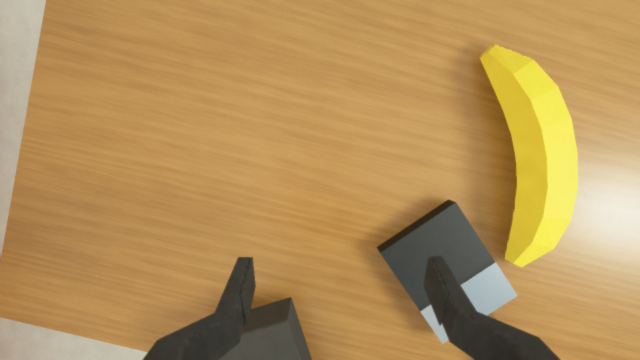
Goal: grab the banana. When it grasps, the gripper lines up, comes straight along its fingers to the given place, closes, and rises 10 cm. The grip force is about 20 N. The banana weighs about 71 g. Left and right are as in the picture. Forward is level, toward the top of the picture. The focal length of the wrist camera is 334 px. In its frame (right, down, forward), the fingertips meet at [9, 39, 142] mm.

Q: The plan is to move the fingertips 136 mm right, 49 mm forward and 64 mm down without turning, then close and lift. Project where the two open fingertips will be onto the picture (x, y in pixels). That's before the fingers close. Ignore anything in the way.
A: [497, 152] and [616, 152]

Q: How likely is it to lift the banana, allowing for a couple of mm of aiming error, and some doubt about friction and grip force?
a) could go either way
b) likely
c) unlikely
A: b
